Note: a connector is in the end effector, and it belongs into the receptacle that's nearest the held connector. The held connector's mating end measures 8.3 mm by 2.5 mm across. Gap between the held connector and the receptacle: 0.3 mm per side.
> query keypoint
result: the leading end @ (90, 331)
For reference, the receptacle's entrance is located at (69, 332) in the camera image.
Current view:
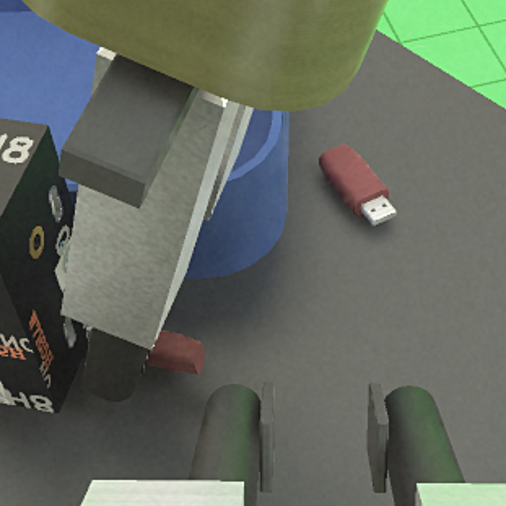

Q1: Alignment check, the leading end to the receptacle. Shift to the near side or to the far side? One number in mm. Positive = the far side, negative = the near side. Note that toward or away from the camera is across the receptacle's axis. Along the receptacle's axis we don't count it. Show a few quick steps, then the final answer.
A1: Leading end at (90, 331), receptacle at (69, 332)
Gap along the axis ≈ 4.7 mm
Pushed straight in, it lands at (72, 328)
Its miss has a component of 2.3 px to the far side
Scale that way ≈ 1.49 px/mm
Offset = 2.3 / 1.49 = 1.5 mm
Answer: -1.5
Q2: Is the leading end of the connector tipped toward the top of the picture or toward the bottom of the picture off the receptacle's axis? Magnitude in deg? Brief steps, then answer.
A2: Leading end at (90, 331)
20 mm back along its center line: (165, 350)
If it were straight, that would be at (166, 345)
The difference has a component of 4.9 px toward the bottom of the picture
At about 4.05 px/mm, that's 4.9 / 4.05 = 1.2 mm
Its tail end leans asin(1.2 / 20) = 3° that way, so its leading end points toward the top of the picture
Answer: up, 3°
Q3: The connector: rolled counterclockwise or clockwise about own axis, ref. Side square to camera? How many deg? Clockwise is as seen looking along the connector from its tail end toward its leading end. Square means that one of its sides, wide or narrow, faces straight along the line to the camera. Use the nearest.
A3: clockwise, 20°
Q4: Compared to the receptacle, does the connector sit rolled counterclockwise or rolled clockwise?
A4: counterclockwise
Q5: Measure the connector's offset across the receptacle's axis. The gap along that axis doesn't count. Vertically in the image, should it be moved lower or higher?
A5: Lower
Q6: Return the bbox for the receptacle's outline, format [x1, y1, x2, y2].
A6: [64, 319, 74, 345]
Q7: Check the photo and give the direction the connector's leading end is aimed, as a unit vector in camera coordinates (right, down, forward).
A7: [-0.96, -0.23, 0.15]
